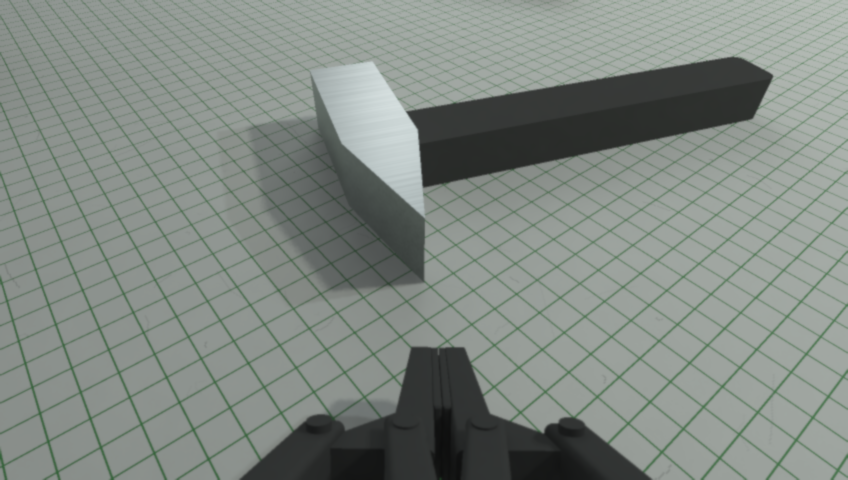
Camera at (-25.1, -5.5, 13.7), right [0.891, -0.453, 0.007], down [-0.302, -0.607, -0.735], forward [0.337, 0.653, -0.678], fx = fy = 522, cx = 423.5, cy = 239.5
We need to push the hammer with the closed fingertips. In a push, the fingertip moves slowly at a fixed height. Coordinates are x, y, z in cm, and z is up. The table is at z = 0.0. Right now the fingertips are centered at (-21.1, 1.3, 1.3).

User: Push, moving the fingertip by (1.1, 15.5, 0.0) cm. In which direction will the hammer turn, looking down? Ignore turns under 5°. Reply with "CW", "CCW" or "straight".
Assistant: straight

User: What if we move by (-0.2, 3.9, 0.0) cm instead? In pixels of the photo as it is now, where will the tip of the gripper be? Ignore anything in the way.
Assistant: (374, 285)

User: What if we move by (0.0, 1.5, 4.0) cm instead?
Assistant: (412, 237)
